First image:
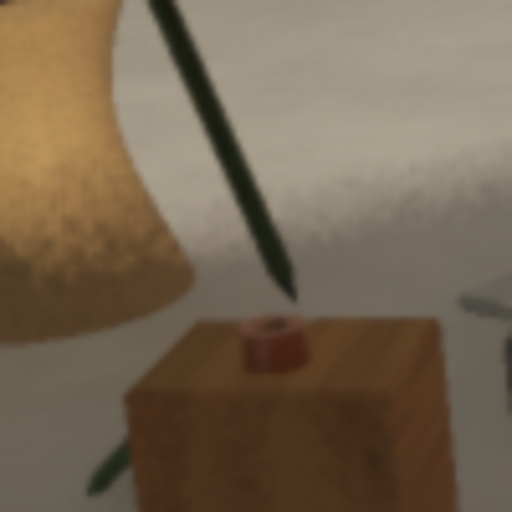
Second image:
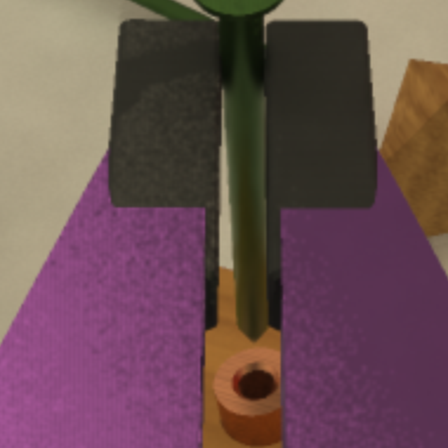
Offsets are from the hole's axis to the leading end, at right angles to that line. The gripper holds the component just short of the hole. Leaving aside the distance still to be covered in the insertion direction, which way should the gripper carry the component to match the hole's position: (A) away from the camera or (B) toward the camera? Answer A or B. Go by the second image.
B

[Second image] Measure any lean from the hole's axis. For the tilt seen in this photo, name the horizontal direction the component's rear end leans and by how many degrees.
Right, 3.3°

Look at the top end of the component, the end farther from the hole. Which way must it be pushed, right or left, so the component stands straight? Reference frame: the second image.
Left

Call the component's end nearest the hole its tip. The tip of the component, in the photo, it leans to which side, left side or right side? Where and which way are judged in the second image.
left

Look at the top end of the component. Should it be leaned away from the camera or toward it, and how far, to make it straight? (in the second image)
Away from the camera, 18.0 degrees

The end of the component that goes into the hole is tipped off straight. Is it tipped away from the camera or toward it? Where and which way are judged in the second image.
away

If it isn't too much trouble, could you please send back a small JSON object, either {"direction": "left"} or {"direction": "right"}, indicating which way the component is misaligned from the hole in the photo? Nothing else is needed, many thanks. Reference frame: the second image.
{"direction": "right"}

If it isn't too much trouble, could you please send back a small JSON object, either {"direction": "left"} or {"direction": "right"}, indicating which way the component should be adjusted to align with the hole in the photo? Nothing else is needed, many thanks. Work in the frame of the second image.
{"direction": "left"}
